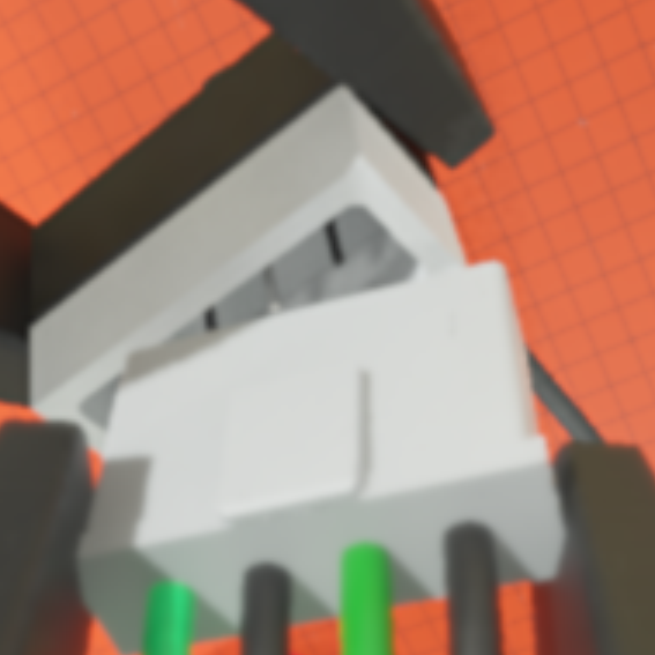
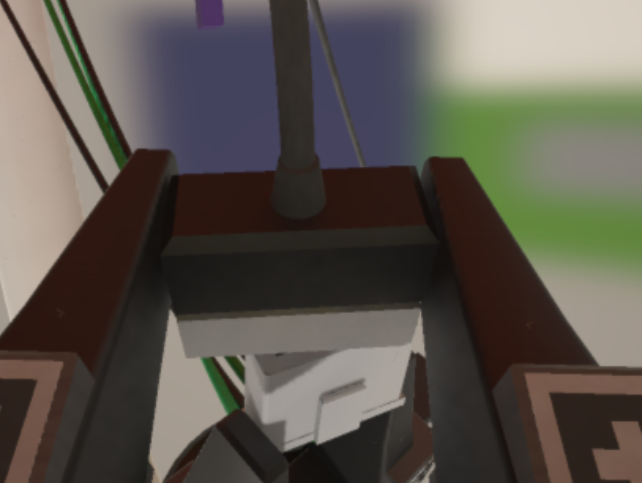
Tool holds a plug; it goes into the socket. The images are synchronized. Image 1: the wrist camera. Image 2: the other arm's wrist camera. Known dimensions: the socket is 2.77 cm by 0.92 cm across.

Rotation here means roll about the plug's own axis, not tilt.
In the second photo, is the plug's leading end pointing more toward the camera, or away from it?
Toward

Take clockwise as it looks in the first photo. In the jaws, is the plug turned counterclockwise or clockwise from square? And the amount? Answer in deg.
Counterclockwise, 19 degrees

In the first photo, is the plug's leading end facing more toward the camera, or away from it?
Away
